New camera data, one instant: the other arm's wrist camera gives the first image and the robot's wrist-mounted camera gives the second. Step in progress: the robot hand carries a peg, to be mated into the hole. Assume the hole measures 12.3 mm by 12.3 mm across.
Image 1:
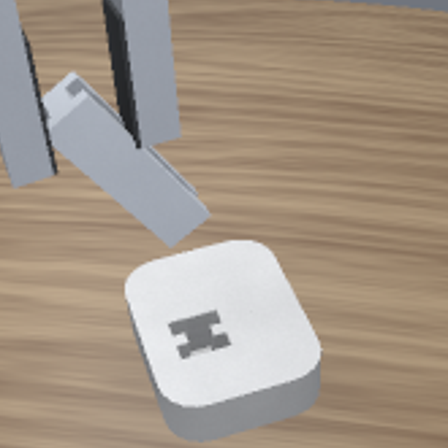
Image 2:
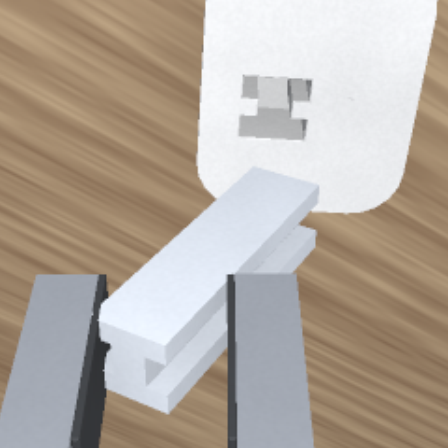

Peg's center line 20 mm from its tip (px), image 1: (127, 165)
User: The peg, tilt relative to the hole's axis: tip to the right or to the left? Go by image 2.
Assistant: Right
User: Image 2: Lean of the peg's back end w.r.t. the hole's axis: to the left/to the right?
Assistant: Left
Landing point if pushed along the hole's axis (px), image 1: (196, 328)
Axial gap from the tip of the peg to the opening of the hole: 35.9 mm
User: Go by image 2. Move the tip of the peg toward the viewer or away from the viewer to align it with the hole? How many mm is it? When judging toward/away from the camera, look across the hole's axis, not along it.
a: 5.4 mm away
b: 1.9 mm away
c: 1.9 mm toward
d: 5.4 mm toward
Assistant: b
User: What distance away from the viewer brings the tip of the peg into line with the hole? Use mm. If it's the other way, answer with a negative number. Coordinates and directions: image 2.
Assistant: 1.9
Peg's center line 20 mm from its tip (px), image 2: (218, 273)
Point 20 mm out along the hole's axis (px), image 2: (279, 164)
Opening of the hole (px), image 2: (274, 109)
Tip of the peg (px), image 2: (284, 206)
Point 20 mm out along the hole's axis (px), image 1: (192, 274)
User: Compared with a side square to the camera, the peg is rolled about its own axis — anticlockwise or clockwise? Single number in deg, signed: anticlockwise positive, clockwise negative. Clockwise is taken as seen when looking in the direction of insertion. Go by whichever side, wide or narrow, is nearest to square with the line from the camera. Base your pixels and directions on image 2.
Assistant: 35
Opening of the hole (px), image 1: (199, 333)
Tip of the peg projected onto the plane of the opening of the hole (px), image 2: (274, 99)
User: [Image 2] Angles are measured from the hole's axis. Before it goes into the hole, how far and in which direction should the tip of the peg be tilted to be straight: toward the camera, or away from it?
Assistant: 5° toward the camera
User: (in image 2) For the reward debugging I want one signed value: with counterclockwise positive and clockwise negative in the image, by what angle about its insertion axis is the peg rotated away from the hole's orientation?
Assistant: 4°
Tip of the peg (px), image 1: (182, 217)
